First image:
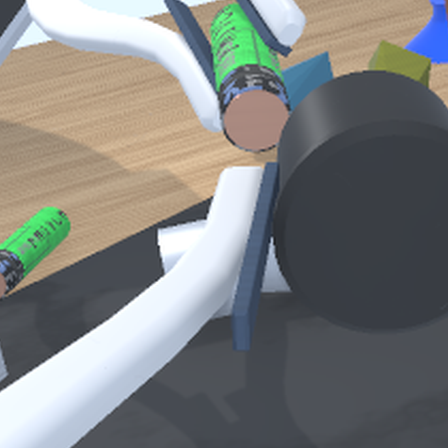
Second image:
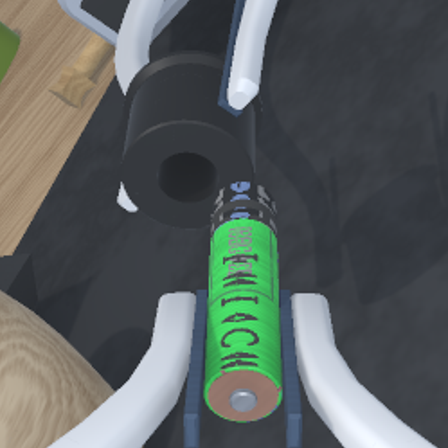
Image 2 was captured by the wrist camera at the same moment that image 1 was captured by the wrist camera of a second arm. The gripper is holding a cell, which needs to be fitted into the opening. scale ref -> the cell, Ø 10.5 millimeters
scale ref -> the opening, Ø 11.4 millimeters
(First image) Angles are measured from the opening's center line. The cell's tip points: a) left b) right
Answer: b
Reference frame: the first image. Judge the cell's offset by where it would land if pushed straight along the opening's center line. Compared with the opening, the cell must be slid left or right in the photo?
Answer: Right
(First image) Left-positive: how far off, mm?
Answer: 14 mm
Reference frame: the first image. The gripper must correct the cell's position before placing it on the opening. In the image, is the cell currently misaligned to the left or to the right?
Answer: To the left
